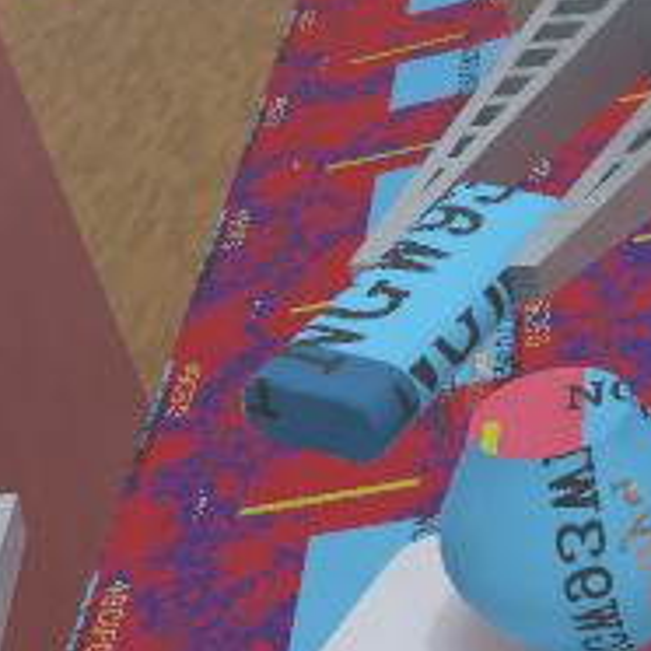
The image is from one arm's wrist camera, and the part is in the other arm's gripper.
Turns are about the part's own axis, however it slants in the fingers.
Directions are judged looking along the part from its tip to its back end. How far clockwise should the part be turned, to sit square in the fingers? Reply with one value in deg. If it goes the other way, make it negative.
-11
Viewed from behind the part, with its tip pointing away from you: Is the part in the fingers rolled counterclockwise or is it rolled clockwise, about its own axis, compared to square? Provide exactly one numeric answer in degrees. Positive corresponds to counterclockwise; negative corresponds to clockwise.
11
